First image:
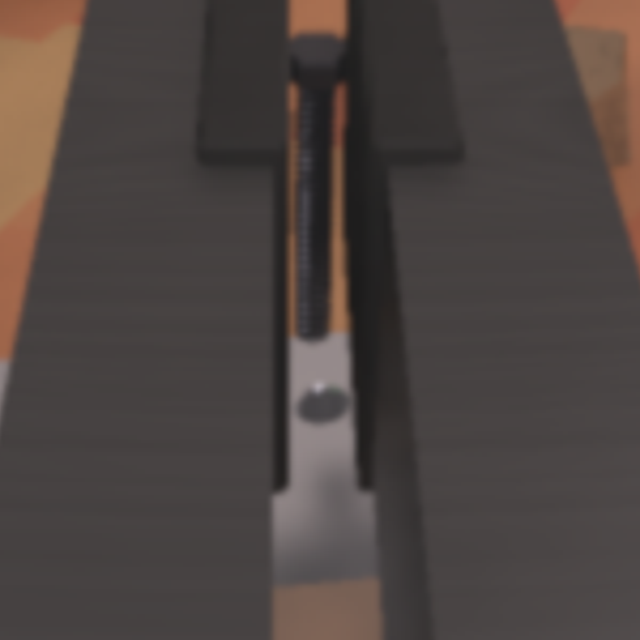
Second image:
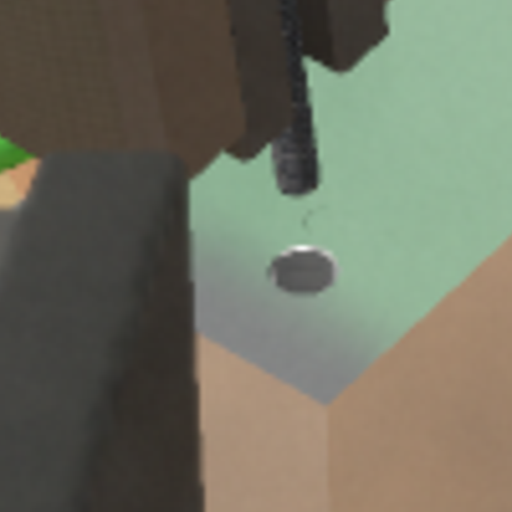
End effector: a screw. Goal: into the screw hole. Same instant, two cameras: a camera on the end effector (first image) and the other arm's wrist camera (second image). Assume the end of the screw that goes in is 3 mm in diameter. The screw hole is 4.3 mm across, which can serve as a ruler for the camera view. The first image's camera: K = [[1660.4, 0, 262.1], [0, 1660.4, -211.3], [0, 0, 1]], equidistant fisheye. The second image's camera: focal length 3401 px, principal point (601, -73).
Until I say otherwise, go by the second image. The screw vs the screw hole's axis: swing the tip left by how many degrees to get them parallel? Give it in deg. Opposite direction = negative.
+4
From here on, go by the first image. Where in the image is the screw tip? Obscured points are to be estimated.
(312, 332)
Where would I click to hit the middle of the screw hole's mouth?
(321, 404)
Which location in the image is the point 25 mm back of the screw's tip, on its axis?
(316, 53)
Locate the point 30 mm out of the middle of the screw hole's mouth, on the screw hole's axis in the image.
(282, 89)
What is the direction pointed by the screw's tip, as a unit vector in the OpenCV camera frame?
[0.00, 0.94, 0.35]
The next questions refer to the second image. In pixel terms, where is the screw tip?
(298, 181)
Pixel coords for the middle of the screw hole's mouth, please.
(304, 270)
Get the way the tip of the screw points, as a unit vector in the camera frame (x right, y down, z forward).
[0.04, 0.72, 0.69]
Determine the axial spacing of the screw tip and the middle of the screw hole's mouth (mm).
7.9 mm
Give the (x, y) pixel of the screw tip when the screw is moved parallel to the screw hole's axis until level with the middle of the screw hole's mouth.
(301, 268)
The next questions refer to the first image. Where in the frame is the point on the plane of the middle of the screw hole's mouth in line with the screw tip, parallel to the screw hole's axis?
(321, 406)
